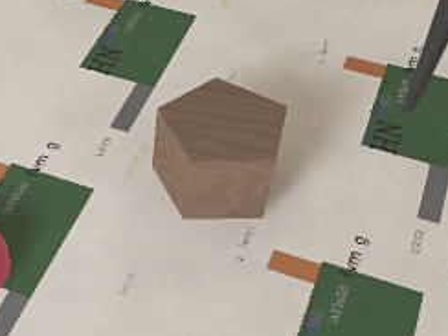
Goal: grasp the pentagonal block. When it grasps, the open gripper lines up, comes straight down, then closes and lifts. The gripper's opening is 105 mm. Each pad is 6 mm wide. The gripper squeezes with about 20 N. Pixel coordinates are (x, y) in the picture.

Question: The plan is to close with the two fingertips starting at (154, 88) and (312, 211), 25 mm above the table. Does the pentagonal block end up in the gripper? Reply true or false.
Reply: true
